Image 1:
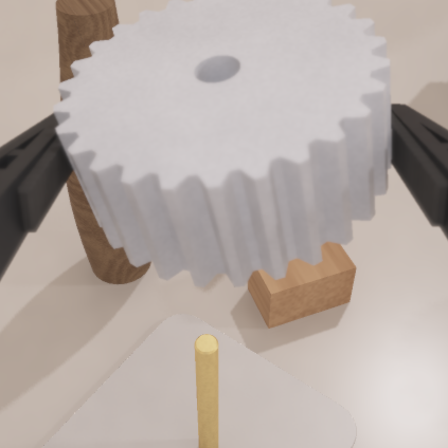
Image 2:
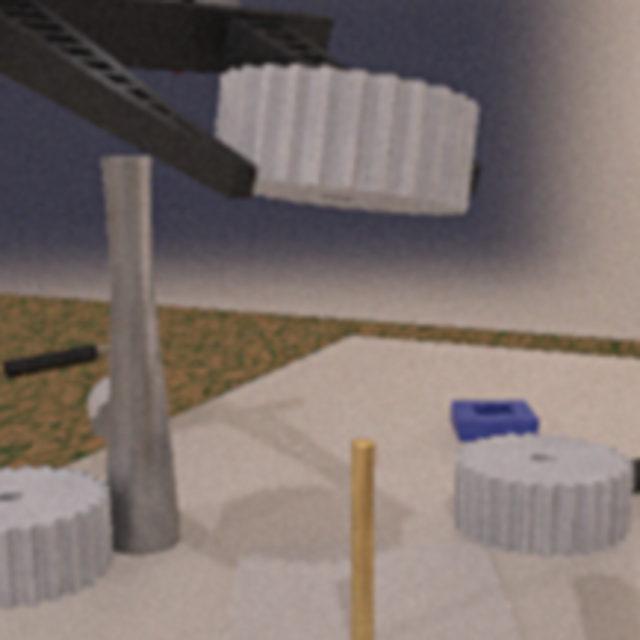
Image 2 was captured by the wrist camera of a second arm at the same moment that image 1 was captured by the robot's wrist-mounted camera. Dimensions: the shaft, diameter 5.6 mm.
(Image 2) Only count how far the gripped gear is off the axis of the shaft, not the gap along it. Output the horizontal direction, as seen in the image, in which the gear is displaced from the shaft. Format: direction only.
left
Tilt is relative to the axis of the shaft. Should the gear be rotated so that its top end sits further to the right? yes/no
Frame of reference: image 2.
no
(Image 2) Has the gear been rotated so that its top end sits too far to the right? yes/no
yes
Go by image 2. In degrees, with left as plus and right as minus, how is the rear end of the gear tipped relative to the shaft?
-7°
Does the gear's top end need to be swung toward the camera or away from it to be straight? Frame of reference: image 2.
The top end needs to be swung toward the camera.
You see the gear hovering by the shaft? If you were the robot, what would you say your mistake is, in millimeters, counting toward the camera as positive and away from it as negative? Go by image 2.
+4 mm
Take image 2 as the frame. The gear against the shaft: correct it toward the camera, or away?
away
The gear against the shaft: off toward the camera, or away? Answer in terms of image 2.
toward the camera
